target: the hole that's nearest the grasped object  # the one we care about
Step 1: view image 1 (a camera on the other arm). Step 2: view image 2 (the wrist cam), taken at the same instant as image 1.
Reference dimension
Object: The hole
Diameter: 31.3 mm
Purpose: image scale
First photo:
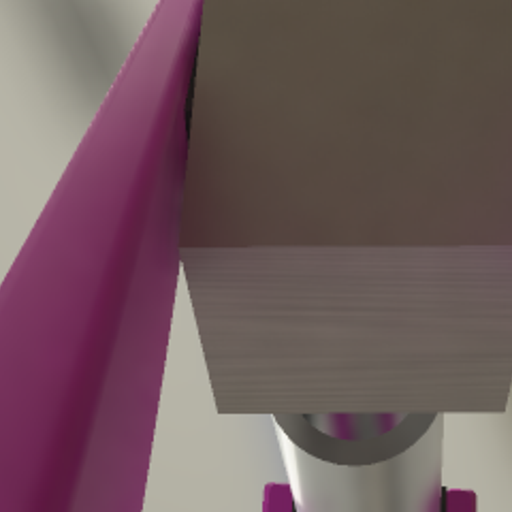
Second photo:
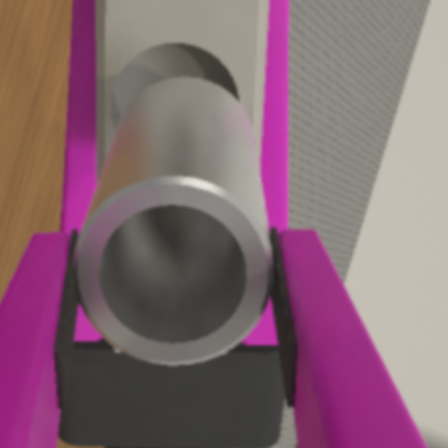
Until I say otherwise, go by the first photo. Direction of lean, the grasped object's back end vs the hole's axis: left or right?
Right
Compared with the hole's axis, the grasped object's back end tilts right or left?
Right
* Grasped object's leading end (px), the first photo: (355, 374)
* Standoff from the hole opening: 26.3 mm
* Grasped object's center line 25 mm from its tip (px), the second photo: (181, 177)
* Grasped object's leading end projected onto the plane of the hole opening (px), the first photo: (353, 302)
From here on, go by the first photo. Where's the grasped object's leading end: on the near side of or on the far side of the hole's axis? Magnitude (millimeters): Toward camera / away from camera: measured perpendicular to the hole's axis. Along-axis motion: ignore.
2.5 mm to the near side
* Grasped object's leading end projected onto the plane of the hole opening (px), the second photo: (183, 117)
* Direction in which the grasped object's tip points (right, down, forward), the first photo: [-0.05, -0.64, -0.77]
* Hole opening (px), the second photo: (174, 107)
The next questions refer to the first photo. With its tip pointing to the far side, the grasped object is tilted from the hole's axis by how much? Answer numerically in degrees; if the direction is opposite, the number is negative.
-1
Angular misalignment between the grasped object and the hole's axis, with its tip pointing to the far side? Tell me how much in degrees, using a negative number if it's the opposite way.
-1
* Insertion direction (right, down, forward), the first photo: [-0.02, -0.65, -0.76]
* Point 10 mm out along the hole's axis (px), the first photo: (367, 316)
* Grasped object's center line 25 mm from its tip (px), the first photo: (360, 427)
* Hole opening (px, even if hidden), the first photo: (367, 287)
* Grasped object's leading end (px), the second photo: (184, 146)
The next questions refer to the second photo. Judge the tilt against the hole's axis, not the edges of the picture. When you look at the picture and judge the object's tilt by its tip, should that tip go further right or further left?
The tip should go further left.
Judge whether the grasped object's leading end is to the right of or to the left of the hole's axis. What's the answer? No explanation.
Right
